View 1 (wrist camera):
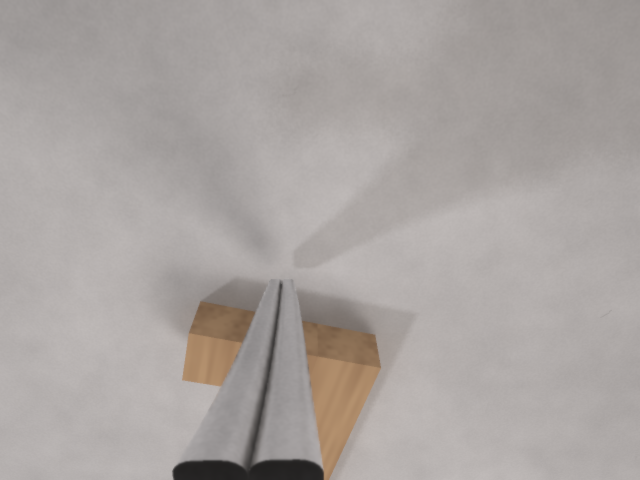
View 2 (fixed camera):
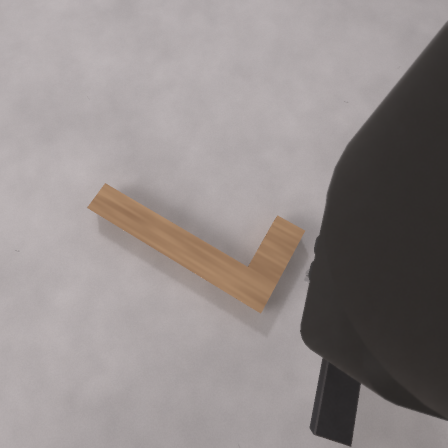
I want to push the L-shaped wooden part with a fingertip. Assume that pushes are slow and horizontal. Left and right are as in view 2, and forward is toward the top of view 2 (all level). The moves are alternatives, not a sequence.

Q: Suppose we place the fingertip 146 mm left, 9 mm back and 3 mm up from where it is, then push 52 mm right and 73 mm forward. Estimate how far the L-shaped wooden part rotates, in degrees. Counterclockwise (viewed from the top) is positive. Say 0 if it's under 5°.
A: -30

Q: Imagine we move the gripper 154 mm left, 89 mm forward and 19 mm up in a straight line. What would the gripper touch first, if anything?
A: The L-shaped wooden part

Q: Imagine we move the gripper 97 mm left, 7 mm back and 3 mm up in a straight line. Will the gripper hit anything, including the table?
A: Yes
